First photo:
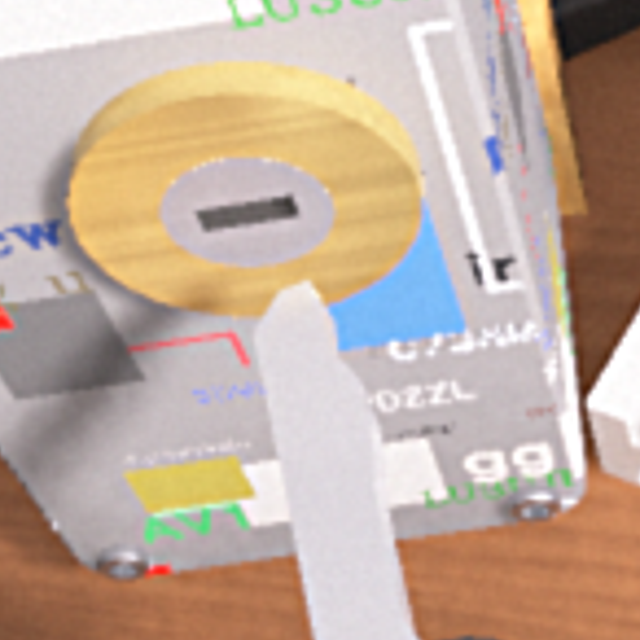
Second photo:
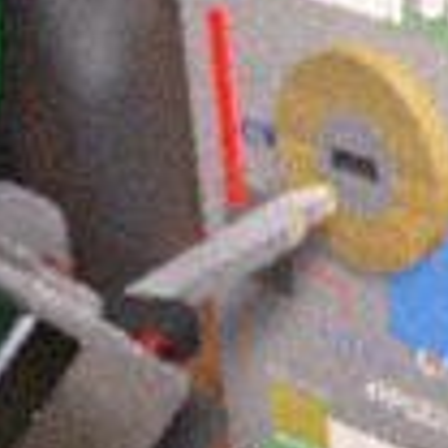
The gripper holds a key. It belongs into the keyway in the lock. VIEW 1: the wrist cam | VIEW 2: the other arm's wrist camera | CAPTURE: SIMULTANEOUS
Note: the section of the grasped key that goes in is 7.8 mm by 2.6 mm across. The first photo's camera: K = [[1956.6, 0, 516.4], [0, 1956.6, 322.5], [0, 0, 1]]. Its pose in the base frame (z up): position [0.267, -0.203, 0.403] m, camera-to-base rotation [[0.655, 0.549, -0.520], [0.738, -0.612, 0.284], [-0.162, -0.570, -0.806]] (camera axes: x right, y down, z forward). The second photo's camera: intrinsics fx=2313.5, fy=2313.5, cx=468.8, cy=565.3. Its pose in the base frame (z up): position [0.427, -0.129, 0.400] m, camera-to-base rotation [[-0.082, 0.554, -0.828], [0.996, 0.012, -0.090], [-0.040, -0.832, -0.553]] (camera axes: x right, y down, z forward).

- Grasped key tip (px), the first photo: (300, 295)
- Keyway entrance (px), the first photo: (247, 213)
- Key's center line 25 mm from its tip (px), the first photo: (361, 566)
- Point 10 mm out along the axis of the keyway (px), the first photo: (246, 314)
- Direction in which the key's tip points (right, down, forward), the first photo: [-0.24, -0.76, 0.60]
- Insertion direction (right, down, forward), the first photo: [-0.07, -0.81, 0.58]
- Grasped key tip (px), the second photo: (326, 197)
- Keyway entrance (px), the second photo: (354, 164)
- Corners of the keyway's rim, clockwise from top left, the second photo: (330, 145), (377, 161), (378, 183), (332, 166)
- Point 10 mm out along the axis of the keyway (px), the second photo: (295, 191)
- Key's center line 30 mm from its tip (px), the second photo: (168, 296)
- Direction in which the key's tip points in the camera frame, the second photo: [0.53, -0.47, 0.70]
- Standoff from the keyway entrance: 9.1 mm
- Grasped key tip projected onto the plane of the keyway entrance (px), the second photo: (379, 171)
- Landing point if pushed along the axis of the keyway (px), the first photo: (299, 203)

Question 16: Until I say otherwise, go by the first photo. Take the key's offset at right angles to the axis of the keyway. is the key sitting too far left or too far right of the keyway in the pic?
too far right

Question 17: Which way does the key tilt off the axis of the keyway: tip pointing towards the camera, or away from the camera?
Away

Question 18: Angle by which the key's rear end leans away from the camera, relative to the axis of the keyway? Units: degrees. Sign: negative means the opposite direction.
-3

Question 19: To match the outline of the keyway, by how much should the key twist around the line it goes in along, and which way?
Clockwise, 7°.

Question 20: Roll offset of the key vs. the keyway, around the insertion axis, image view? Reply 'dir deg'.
ccw 7

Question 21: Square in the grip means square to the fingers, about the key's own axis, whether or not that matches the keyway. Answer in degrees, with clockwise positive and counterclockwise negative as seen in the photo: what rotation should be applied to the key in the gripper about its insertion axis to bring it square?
+14°

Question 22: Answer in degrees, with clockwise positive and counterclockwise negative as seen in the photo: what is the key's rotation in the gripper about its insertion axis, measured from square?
-14°

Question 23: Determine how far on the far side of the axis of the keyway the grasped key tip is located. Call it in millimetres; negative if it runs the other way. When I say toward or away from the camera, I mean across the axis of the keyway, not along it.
-1.3

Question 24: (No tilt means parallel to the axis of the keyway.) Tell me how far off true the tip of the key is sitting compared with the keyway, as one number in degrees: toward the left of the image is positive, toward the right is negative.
9°
